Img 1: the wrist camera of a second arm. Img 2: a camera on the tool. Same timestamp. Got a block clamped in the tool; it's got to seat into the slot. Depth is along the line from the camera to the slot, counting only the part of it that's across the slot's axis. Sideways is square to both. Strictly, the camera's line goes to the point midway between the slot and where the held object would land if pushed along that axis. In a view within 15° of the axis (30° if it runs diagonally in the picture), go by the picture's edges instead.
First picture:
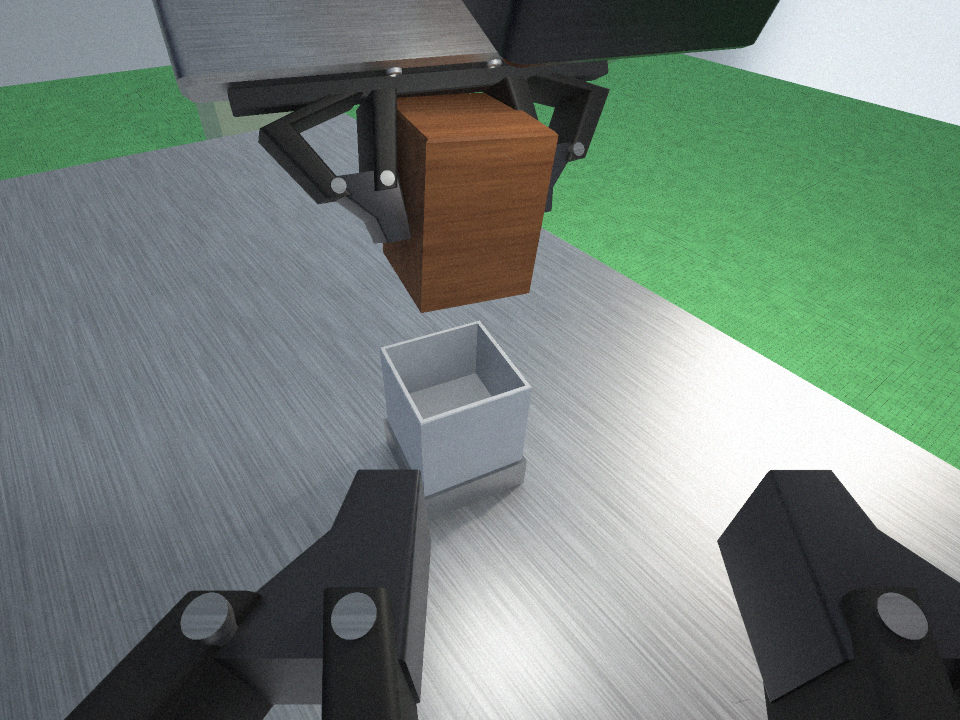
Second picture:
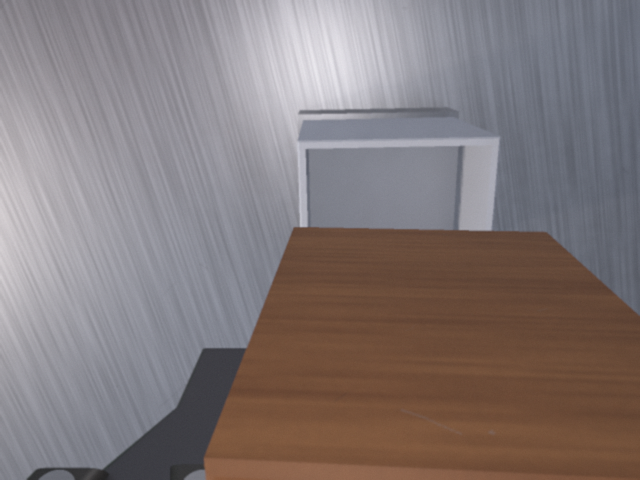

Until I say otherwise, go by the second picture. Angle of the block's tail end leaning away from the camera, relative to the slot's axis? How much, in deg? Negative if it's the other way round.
-2

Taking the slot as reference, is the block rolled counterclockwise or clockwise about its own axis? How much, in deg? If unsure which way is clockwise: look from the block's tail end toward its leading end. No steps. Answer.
1 degree clockwise

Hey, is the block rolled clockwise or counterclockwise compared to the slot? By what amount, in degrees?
1 degree clockwise

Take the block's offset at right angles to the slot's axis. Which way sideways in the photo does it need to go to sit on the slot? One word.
right

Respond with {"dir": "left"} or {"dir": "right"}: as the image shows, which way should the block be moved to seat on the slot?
{"dir": "right"}

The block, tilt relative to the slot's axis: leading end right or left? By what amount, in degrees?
4 degrees right

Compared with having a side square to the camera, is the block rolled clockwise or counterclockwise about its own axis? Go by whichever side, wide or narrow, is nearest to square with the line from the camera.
Clockwise

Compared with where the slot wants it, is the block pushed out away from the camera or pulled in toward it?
Pushed out

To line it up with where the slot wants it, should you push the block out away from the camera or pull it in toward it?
Pull in
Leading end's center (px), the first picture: (453, 273)
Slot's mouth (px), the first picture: (453, 366)
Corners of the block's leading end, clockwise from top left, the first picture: (385, 254), (479, 241), (525, 293), (422, 313)
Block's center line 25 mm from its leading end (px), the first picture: (458, 213)
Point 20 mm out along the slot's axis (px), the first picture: (453, 330)
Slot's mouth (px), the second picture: (396, 235)
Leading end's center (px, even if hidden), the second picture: (411, 338)
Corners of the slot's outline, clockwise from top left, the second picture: (305, 148), (492, 145), (478, 314), (310, 317)
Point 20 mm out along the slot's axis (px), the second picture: (408, 263)
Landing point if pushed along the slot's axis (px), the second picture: (384, 258)
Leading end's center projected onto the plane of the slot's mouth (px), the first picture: (453, 356)
